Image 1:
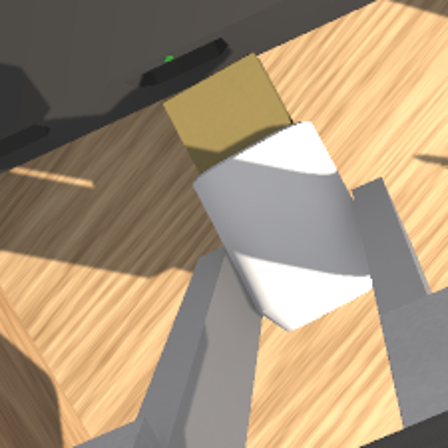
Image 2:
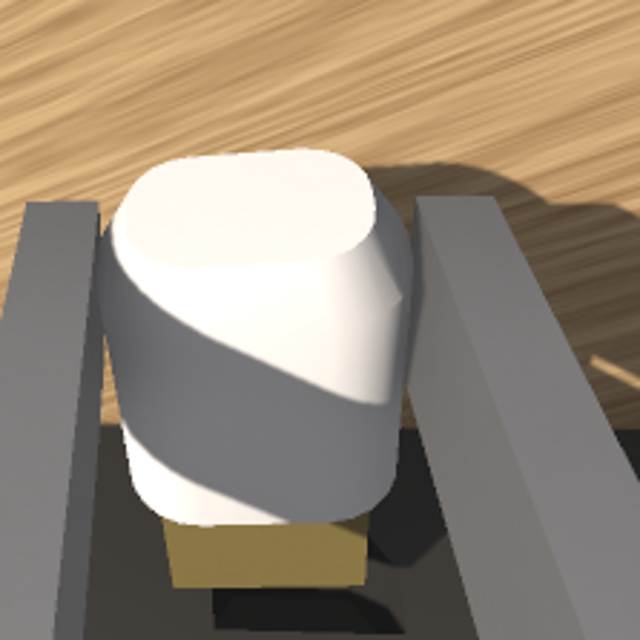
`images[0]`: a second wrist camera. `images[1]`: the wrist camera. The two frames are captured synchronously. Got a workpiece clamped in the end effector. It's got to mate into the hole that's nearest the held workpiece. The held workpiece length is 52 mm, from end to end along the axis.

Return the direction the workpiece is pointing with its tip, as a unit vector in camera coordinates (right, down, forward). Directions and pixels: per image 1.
[-0.47, -0.88, 0.10]
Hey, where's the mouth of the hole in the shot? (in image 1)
x=180, y=65
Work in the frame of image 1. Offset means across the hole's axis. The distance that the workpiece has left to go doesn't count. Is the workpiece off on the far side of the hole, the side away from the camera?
Yes
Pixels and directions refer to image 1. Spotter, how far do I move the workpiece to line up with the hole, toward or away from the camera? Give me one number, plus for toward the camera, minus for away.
+1.2 mm
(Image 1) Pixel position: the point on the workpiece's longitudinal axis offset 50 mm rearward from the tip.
x=328, y=297
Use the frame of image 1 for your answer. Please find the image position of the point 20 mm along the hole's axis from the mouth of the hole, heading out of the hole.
x=218, y=154
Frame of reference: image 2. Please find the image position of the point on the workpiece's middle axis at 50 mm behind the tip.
x=248, y=223
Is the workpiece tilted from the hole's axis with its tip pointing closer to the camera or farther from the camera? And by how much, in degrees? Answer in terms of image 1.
Farther, 1 degree
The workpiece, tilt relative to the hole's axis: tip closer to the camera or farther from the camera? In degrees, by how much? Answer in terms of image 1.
Farther, 1 degree
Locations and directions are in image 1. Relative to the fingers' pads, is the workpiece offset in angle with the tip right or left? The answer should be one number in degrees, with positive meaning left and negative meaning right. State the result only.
+5
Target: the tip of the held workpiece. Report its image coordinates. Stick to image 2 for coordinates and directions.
x=264, y=537
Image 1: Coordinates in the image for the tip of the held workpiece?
x=214, y=81
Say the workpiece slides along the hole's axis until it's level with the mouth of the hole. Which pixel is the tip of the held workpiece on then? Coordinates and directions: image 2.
x=262, y=562
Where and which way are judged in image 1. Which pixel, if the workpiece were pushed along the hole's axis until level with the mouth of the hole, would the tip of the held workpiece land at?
x=203, y=57
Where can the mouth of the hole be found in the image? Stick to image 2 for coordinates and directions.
x=304, y=578
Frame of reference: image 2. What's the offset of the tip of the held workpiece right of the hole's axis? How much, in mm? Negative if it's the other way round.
-5.0
